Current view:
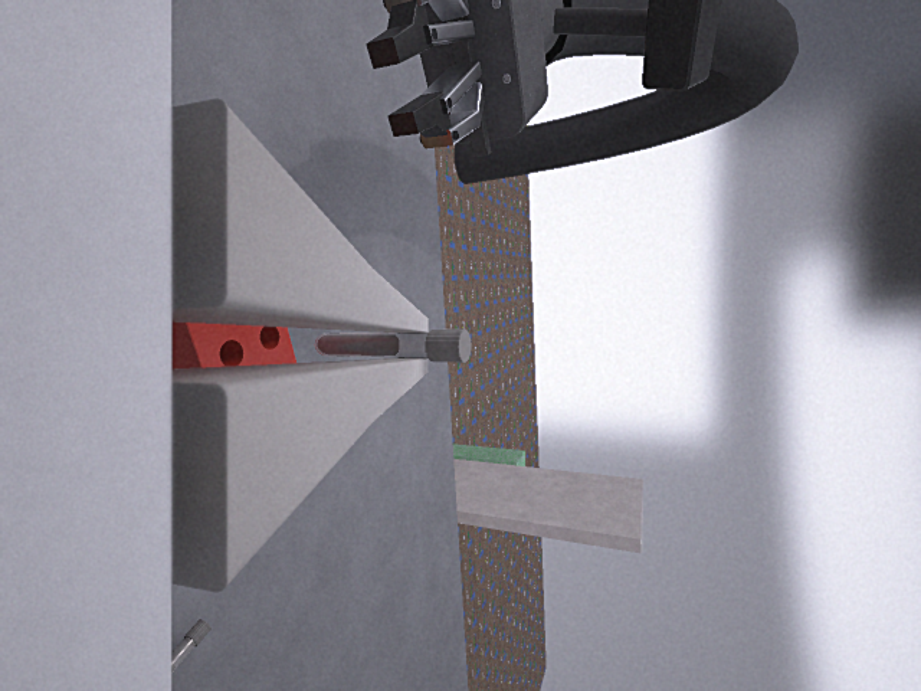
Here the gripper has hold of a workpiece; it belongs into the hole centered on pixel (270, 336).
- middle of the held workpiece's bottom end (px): [317, 344]
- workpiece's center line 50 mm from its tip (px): [438, 345]
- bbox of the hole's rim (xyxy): [259, 324, 279, 349]
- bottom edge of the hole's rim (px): [270, 349]
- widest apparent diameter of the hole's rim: 25 px
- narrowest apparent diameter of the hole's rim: 20 px
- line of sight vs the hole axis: 44 deg
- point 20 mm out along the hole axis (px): [312, 336]
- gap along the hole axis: 17.3 mm
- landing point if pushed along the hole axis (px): [282, 344]
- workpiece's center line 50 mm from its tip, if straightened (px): [438, 344]

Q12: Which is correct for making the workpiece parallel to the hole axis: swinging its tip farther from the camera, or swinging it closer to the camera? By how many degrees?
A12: 0 deg

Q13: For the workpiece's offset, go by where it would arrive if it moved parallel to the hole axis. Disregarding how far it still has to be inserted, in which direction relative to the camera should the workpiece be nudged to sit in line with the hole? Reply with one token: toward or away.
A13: toward

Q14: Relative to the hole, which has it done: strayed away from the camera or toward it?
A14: away
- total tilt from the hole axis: 0 deg
